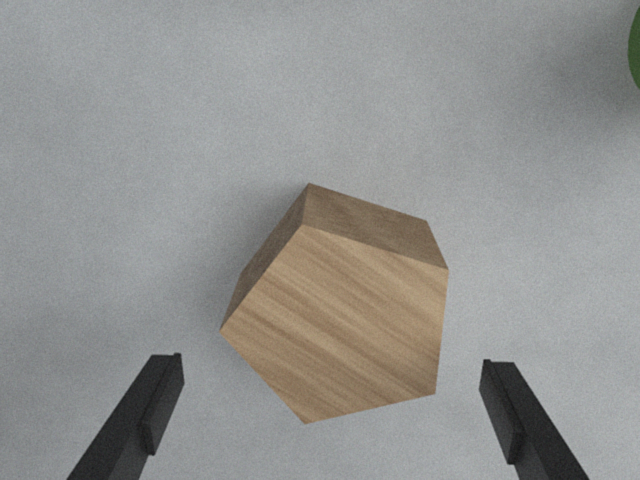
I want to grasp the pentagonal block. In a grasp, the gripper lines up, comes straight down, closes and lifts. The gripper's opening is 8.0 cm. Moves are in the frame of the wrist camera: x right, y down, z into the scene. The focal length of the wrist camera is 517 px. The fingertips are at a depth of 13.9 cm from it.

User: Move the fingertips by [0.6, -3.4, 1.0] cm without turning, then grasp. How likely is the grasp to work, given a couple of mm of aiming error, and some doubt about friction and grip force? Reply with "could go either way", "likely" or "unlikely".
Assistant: likely

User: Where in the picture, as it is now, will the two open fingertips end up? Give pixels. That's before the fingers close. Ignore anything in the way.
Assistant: [213, 243] and [491, 247]

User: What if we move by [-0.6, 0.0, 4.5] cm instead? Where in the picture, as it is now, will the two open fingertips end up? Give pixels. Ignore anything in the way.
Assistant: [199, 336] and [423, 340]

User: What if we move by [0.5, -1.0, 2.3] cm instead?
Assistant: [217, 318] and [472, 323]
